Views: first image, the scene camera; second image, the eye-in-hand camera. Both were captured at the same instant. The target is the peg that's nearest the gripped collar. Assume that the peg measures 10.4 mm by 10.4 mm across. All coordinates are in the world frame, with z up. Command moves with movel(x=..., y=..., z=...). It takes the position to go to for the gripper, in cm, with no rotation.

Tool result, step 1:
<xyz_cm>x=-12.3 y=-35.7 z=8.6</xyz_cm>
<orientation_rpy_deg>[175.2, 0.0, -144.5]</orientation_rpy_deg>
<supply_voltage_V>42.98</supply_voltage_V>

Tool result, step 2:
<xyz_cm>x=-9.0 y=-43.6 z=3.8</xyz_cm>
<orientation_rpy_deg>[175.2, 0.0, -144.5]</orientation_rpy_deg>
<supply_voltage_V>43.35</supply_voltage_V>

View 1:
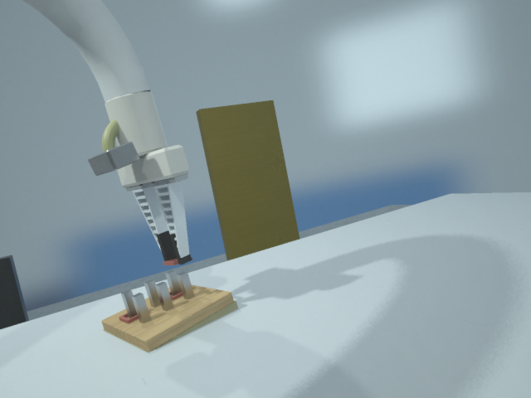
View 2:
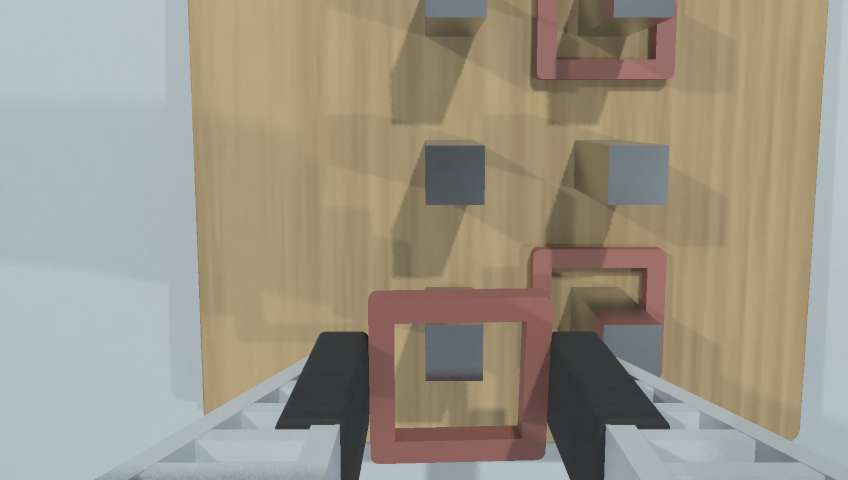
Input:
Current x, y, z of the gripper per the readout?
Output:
x=-9.0 y=-43.6 z=3.8
